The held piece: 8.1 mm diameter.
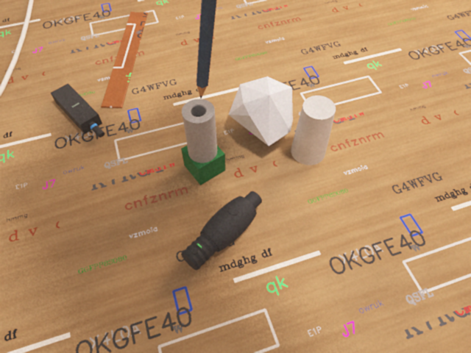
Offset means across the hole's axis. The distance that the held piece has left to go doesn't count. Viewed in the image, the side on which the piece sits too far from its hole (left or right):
Right
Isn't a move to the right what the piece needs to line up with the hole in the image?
No
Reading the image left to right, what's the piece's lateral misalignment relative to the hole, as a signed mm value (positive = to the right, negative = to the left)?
+2.6 mm
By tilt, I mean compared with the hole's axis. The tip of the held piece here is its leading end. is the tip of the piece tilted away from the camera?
yes
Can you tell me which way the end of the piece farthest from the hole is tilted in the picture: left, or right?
Right
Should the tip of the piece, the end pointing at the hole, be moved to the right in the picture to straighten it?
Yes
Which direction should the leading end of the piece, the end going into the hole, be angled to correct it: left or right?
right
